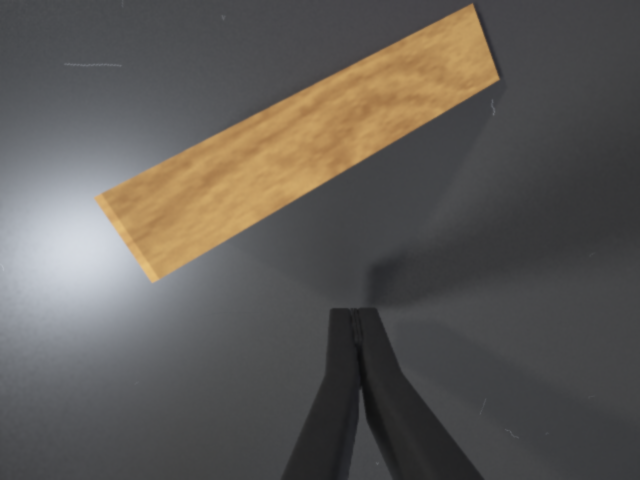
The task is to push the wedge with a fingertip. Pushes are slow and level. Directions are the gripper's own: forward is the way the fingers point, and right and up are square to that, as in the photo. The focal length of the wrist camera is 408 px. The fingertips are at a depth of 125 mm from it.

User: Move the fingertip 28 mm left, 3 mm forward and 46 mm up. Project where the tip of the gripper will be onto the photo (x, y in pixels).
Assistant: (252, 181)

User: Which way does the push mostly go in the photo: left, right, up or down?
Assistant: up

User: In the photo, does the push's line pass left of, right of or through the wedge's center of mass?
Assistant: Left of it

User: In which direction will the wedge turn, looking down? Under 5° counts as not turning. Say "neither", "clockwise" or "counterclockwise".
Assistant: clockwise
